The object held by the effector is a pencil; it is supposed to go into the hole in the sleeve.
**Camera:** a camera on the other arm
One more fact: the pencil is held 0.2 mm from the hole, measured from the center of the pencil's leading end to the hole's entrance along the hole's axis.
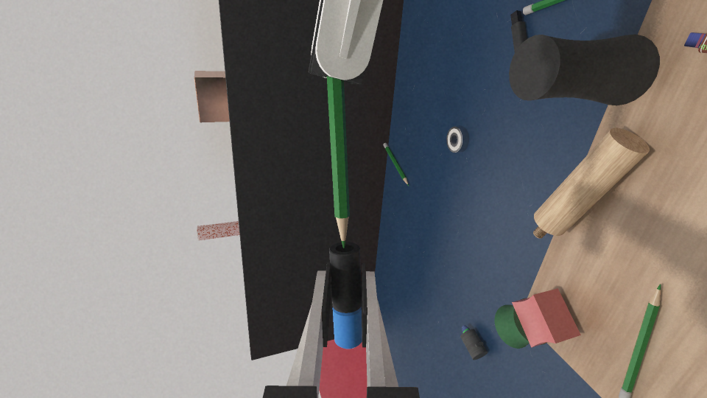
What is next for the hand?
It's lined up and straight, so push it straight in.

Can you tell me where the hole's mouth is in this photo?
(344, 248)

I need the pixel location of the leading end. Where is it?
(343, 247)

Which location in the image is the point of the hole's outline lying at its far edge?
(344, 244)

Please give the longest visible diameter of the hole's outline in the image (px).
18

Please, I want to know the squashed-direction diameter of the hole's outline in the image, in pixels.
8

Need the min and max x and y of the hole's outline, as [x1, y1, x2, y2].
[335, 244, 353, 252]

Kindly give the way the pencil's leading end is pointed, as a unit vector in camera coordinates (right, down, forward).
[0.04, 0.96, 0.29]

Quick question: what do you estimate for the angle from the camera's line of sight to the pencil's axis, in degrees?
66

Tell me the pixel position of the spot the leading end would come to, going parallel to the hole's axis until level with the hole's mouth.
(343, 248)

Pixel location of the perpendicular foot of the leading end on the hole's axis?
(344, 247)

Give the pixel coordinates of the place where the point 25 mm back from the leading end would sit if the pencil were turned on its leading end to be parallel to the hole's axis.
(341, 200)
